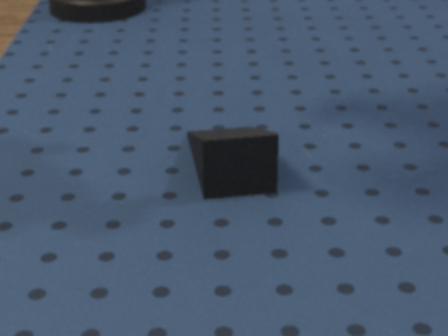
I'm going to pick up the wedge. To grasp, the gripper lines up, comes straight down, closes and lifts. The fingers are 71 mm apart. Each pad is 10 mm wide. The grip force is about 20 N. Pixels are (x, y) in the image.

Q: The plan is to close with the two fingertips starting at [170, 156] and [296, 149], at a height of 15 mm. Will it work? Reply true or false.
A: true
